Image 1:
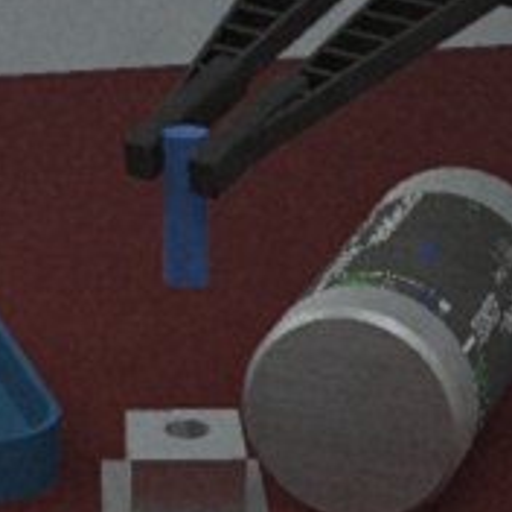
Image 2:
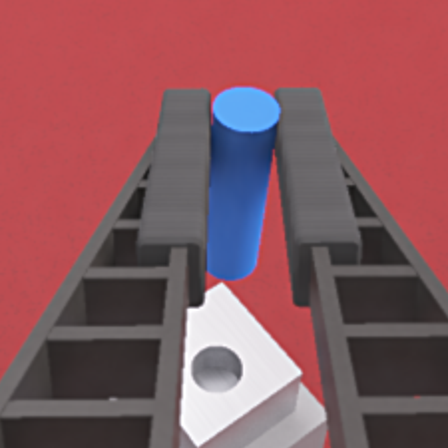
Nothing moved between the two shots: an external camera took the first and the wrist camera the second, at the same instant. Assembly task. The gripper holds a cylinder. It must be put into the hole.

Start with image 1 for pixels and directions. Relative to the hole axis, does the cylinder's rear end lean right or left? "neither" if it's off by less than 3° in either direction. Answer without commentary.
neither

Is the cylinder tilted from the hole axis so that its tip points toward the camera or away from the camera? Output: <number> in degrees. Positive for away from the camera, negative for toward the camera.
-2

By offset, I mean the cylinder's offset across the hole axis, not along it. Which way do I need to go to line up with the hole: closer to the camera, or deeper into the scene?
Closer to the camera.

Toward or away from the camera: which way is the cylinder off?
Away from the camera
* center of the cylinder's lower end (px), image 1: (186, 279)
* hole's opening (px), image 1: (187, 429)
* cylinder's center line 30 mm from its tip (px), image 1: (185, 154)
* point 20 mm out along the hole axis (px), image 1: (188, 348)
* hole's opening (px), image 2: (216, 368)
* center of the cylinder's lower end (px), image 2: (228, 257)
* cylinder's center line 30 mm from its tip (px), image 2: (243, 134)
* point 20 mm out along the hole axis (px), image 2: (220, 310)
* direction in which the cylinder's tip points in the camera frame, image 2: [-0.08, 0.77, 0.63]
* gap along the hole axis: 36 mm
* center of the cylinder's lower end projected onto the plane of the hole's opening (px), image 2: (221, 370)
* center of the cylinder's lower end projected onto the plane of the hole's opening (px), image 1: (184, 427)
